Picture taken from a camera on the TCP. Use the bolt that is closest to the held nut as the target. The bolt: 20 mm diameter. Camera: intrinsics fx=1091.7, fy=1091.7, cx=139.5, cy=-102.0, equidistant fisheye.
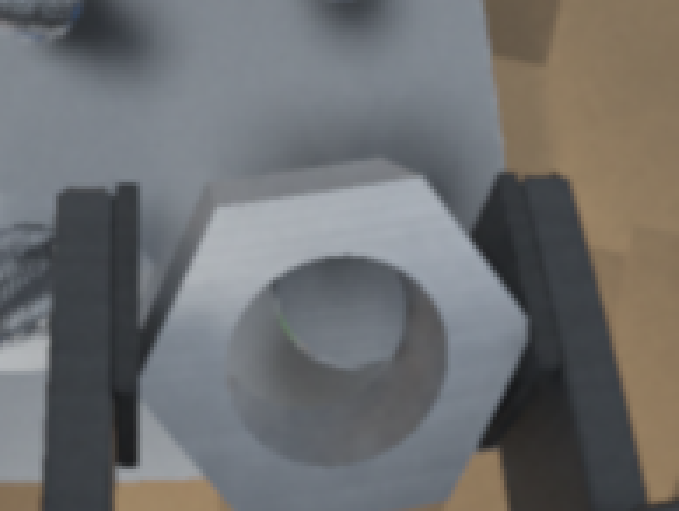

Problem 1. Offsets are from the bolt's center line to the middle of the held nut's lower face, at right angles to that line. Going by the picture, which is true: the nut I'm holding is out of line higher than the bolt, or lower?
lower
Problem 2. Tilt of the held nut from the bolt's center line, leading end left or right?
Left
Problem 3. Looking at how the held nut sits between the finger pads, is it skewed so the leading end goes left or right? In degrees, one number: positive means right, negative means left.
0.0
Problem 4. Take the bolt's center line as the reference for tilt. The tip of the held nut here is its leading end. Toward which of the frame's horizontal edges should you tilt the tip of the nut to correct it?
Toward the bottom edge
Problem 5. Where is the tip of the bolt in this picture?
(358, 283)
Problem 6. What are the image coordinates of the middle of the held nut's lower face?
(310, 317)
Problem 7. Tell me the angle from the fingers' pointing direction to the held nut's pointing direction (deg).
49.3°
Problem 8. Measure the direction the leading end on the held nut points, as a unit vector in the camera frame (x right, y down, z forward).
[0.00, 0.13, 0.99]
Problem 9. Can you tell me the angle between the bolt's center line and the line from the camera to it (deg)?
5.9°
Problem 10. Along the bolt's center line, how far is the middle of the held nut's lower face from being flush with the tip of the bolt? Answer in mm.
Hard to tell from nearly end-on: probably 2 to 15 mm. A look from the side would help.
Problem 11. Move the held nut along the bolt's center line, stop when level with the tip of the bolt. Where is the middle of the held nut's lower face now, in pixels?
(315, 311)
